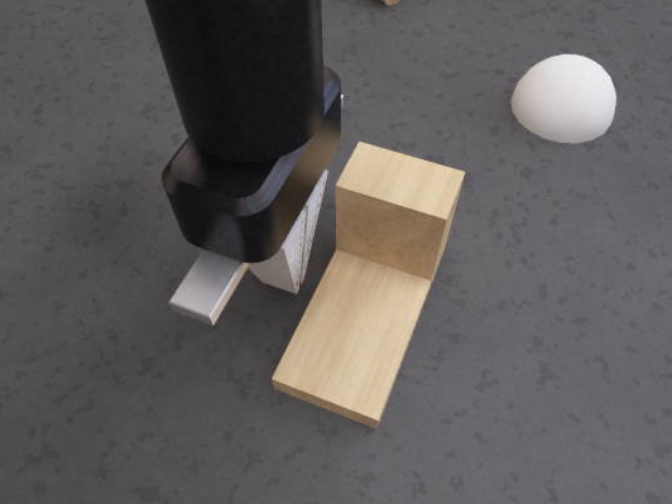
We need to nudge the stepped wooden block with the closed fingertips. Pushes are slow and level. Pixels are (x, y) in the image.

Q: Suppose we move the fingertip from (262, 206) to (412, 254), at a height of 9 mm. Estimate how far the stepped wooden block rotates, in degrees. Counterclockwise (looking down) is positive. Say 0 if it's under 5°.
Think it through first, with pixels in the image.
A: In the image, it goes mostly right.
The center of mass is at (381, 258). Projected to the push's height, it's at (380, 272).
The push's line passes above the center of mass.
Pushing right, above the center of mass, turns it clockwise.
Answer: -25
